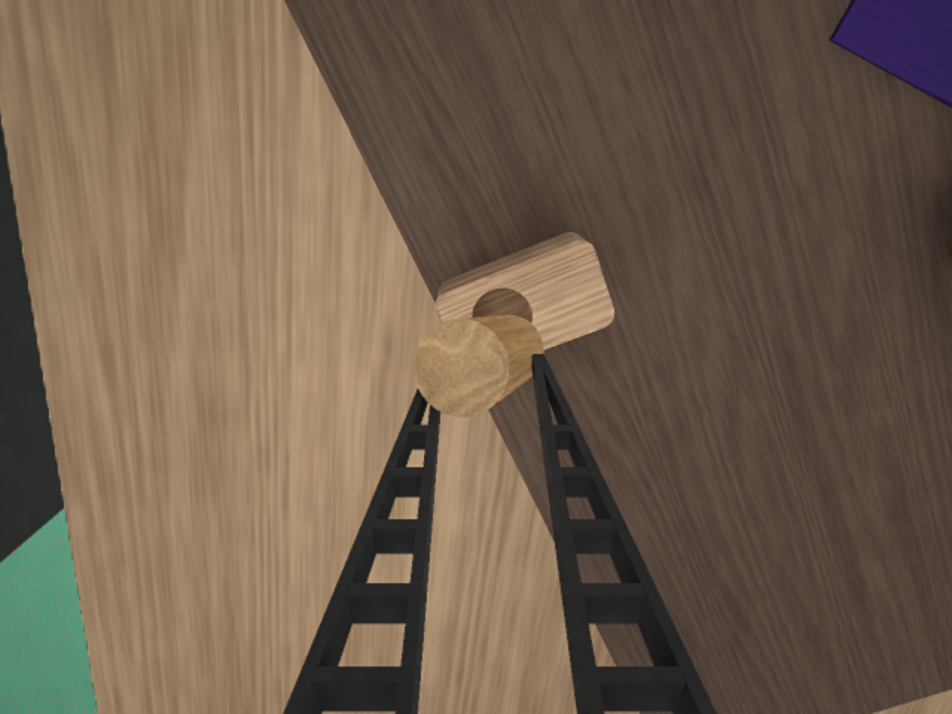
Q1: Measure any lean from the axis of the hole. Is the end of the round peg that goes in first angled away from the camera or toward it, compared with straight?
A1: away

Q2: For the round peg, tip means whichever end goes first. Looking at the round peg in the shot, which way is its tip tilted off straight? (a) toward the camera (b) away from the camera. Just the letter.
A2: b

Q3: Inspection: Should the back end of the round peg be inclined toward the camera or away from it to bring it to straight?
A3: The back end should be inclined 17° away from the camera.

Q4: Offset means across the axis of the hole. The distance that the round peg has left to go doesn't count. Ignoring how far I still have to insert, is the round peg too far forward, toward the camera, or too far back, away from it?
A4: It's too far forward.

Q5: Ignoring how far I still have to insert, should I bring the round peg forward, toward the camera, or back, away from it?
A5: I should bring it back.

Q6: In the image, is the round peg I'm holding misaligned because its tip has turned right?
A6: Yes
